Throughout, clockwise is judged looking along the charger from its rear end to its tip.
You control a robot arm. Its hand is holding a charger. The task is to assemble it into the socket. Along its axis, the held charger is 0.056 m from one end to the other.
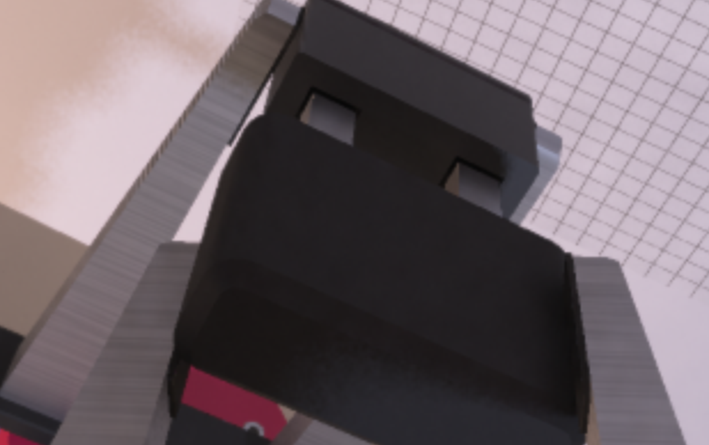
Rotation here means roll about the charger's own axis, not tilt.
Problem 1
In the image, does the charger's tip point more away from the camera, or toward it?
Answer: away
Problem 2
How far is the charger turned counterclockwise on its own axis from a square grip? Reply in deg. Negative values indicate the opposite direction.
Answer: -26
